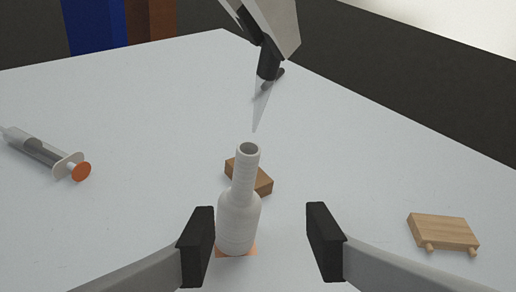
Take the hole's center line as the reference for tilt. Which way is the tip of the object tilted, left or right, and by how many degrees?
Left, 2 degrees

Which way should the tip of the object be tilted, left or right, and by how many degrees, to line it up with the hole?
Right, 2 degrees

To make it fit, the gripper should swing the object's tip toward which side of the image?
Right

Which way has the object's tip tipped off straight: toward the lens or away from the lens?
Away from the lens, by 2°.

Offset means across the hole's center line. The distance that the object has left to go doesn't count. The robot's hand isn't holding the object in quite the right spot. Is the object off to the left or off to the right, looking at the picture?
It's off to the right.

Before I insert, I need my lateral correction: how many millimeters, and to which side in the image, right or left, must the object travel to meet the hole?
1.1 mm, left
